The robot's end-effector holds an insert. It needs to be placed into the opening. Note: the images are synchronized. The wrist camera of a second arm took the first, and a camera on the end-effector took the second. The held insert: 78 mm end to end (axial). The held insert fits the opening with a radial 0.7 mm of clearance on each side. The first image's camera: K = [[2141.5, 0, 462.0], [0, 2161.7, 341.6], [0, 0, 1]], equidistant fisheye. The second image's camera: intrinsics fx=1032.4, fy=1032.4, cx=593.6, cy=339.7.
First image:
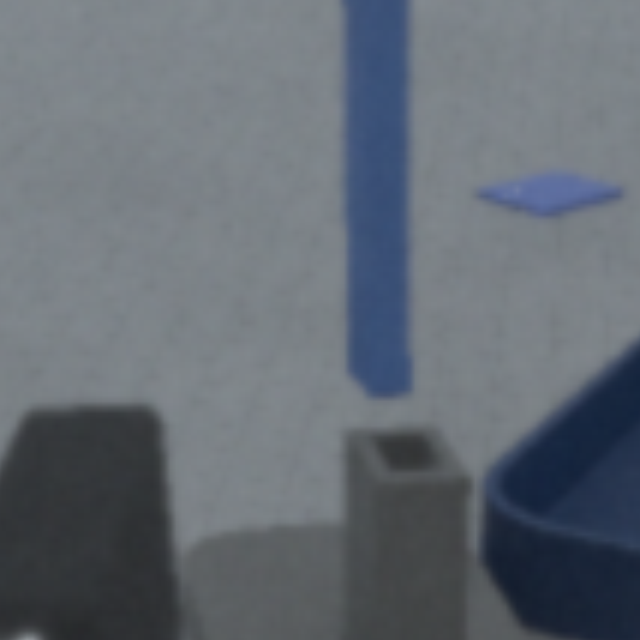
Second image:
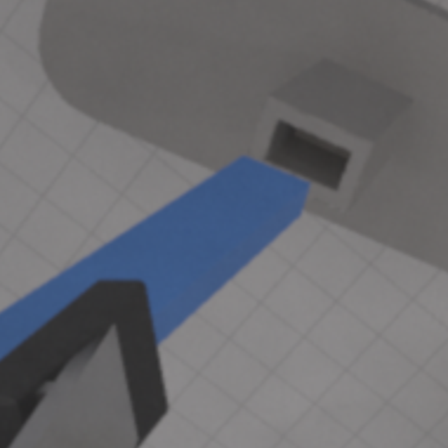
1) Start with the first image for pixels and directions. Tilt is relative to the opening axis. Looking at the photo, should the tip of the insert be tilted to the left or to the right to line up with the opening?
To the left.
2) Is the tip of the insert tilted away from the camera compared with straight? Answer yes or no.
no
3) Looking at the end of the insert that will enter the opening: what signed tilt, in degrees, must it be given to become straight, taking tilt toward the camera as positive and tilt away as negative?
-3°
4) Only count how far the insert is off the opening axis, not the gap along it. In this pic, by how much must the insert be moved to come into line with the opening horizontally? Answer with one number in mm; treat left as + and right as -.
-4 mm
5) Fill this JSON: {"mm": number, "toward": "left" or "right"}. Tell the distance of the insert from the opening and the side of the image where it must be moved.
{"mm": 4, "toward": "right"}
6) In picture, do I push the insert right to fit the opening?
Yes
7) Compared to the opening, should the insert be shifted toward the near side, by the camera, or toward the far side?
Toward the near side, 1 mm.
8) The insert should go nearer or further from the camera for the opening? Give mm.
Nearer, 1 mm.
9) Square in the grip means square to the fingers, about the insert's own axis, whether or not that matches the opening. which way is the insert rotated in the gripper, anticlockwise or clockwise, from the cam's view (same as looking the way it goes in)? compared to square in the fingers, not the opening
clockwise
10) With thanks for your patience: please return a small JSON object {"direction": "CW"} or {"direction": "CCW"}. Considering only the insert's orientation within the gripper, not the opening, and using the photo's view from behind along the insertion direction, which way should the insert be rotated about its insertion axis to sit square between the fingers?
{"direction": "CCW"}
